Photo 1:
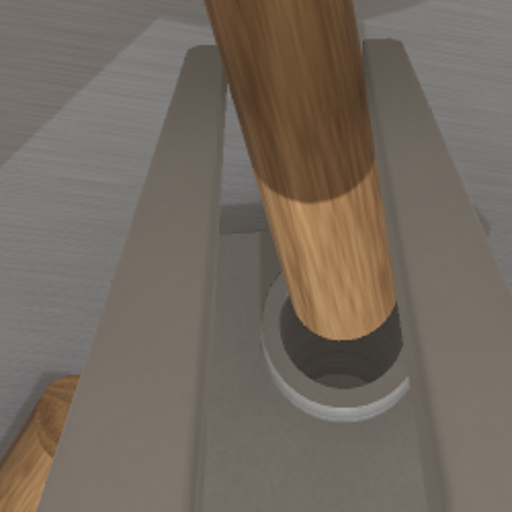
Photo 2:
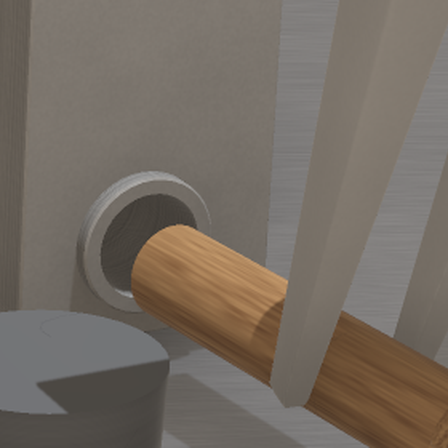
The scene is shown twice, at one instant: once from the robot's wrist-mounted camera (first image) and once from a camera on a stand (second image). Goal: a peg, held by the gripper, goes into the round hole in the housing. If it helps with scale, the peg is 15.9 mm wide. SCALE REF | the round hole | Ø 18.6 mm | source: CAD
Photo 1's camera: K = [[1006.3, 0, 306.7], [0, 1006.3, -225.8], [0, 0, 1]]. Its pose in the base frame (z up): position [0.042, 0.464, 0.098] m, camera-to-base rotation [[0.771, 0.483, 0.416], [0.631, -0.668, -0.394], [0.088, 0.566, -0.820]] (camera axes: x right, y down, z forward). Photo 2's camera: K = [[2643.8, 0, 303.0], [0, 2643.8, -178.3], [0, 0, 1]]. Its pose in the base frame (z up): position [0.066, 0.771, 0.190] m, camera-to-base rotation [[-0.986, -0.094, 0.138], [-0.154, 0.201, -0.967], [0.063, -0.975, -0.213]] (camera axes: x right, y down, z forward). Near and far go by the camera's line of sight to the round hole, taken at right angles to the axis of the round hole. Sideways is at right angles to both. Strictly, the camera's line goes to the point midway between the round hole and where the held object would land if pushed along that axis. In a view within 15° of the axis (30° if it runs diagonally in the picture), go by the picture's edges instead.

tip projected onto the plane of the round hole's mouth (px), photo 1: (343,312)
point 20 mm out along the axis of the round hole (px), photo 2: (206,288)
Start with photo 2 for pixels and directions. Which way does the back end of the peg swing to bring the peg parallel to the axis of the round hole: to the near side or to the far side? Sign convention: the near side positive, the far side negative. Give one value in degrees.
6
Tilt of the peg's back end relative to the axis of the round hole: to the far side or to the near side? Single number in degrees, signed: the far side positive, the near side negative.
6
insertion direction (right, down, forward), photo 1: [0.01, 0.82, 0.57]
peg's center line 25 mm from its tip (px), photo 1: (321,182)
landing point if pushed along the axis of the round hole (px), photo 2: (147,253)
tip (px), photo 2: (169,270)
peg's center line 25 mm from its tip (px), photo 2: (260,322)
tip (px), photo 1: (344,283)
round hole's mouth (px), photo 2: (149,246)
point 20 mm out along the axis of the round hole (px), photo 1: (344,245)
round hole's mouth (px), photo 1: (342,321)
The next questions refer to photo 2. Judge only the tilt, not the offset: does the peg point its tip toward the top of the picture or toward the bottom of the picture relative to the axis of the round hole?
down
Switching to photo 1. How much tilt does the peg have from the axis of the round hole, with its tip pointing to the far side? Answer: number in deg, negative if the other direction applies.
1
